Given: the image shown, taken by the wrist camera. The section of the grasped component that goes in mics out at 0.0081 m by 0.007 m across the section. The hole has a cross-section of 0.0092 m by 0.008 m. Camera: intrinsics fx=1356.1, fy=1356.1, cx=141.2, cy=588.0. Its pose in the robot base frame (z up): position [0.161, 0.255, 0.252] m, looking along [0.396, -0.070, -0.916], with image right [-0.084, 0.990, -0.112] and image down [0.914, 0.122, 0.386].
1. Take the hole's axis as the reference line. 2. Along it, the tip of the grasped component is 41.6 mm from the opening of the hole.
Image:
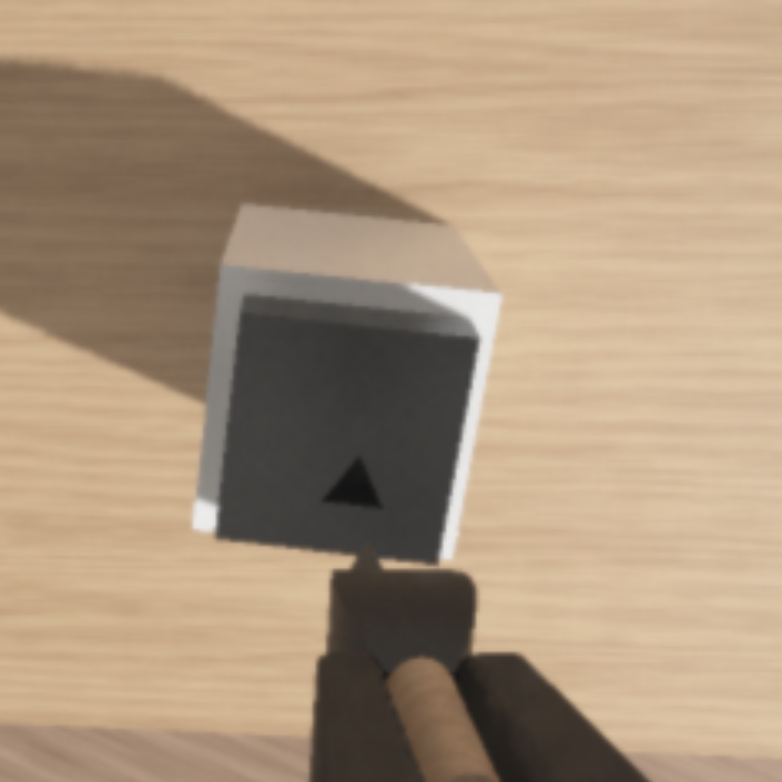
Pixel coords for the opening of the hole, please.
(354, 488)
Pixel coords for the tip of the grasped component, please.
(365, 575)
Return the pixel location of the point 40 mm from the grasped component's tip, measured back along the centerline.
(432, 747)
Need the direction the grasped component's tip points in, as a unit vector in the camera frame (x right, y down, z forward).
[0.00, -0.40, 0.92]
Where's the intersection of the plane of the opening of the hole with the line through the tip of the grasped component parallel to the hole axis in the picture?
(354, 467)
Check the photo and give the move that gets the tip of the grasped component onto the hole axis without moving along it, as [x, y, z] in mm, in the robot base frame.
[3.1, 0.4, 0.0]
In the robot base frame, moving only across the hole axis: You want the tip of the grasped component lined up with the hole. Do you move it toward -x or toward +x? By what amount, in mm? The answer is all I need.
+x, 3.1 mm
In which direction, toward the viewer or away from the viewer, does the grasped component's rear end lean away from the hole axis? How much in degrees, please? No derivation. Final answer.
away, 1°
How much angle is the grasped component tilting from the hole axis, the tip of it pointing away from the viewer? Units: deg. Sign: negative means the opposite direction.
-1
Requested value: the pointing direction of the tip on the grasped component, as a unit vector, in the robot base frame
[0.00, -0.11, -0.99]
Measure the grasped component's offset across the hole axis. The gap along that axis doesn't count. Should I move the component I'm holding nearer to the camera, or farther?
I should move it farther.
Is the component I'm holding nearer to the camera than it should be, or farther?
It's nearer than it should be.
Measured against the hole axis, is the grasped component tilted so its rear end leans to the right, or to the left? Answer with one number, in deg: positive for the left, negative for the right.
-6
